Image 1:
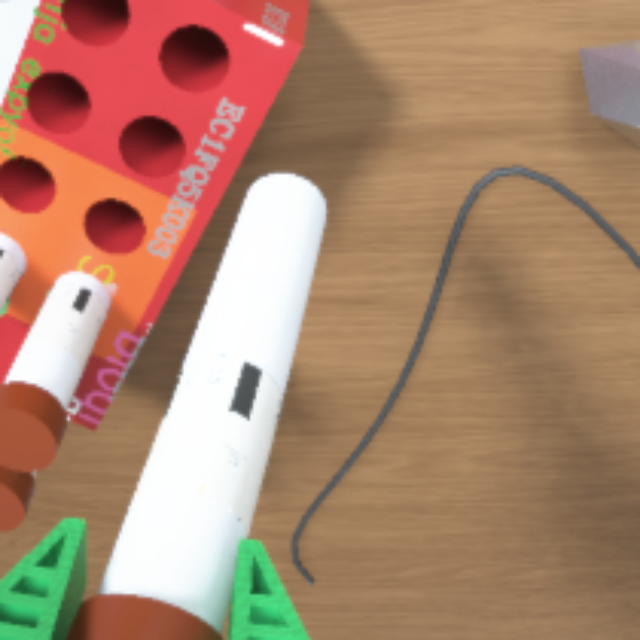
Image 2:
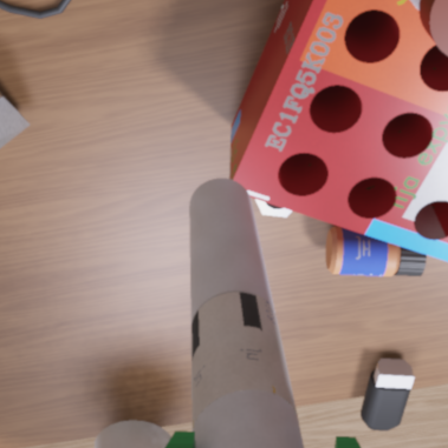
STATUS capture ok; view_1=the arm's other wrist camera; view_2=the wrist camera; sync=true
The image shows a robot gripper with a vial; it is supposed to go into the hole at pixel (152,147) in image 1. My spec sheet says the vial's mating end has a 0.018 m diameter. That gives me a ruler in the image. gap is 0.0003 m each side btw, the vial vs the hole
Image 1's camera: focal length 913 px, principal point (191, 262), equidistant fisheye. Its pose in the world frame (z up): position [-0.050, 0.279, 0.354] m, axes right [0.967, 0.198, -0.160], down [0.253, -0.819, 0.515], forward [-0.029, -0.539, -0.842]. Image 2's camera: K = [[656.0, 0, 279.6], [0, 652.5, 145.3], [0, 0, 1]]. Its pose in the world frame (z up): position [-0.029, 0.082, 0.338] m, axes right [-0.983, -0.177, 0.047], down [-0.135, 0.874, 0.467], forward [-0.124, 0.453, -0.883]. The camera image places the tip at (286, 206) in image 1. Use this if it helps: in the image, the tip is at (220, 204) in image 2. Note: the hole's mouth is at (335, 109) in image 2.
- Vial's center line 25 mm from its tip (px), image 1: (265, 276)
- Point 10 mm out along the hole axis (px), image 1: (144, 162)
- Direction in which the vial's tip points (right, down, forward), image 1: [0.25, -0.60, 0.76]
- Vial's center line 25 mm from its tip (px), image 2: (225, 248)
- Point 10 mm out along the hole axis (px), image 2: (339, 121)
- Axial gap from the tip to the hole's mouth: 44 mm
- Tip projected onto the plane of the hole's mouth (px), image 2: (224, 135)
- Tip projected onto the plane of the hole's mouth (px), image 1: (298, 128)
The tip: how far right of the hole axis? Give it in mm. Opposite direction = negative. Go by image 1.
35
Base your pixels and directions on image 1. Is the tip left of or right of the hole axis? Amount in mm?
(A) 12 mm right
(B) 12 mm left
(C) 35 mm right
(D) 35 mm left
C
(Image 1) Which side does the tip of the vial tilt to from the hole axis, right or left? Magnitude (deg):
3 degrees right
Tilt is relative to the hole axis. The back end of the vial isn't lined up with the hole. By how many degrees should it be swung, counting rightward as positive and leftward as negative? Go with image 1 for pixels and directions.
+3°
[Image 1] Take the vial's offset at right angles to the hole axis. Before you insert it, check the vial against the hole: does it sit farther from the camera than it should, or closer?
Closer
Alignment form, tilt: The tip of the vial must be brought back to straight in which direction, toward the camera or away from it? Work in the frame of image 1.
The tip must be brought back 7° away from the camera.
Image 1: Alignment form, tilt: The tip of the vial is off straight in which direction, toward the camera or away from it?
The tip is off straight by 7° toward the camera.
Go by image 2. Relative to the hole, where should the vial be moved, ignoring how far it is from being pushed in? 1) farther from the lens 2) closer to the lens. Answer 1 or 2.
2
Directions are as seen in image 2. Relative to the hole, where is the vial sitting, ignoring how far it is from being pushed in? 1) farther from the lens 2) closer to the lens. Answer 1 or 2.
1
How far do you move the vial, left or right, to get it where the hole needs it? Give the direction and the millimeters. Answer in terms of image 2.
40 mm right
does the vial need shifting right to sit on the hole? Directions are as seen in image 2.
yes
